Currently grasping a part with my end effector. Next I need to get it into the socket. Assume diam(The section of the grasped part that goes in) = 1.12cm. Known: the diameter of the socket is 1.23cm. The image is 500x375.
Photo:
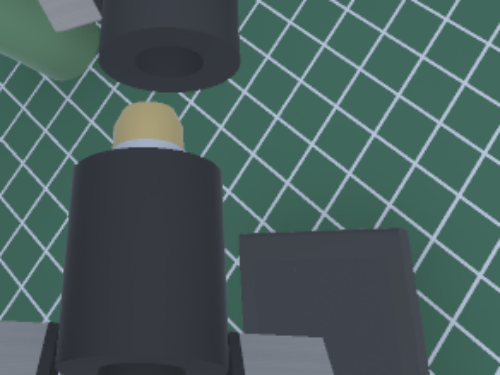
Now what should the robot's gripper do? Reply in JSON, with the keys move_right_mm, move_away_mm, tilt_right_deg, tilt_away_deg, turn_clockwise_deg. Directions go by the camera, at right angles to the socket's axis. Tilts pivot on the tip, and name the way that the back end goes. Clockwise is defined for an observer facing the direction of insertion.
{"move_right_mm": 3.1, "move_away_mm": 3.1, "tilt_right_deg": -1, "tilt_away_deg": 1, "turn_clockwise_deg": 0}
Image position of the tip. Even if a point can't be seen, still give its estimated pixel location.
x=149, y=112
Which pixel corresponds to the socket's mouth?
x=169, y=62
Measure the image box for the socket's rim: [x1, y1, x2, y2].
[134, 45, 203, 77]
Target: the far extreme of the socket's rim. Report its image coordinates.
x=168, y=77
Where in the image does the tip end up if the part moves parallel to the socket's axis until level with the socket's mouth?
x=151, y=53
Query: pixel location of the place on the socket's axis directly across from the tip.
x=167, y=121
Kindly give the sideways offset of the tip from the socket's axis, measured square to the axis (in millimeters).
4 mm
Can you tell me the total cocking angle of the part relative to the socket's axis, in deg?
1°
